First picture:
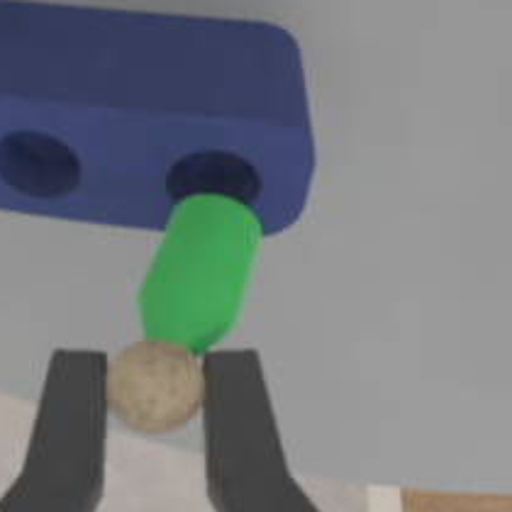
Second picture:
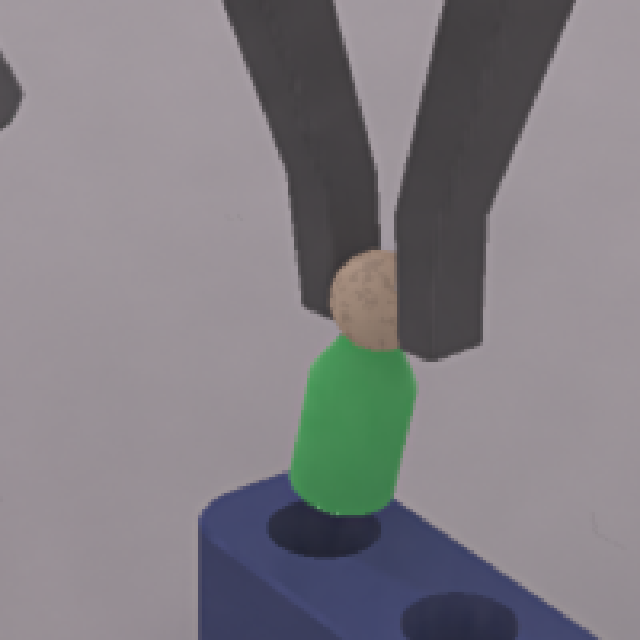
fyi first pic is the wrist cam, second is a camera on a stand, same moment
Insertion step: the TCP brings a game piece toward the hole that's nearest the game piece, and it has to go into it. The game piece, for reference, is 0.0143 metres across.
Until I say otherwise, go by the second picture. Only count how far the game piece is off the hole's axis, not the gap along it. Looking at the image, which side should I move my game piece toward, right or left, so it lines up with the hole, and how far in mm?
Left, 2.2 mm
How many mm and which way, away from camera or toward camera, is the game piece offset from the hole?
3.3 mm away from the camera.
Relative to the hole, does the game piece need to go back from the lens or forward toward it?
Forward toward the lens, 3.3 mm.
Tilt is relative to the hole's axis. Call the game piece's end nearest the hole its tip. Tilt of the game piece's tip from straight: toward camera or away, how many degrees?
Away, 10°
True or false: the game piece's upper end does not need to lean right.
true
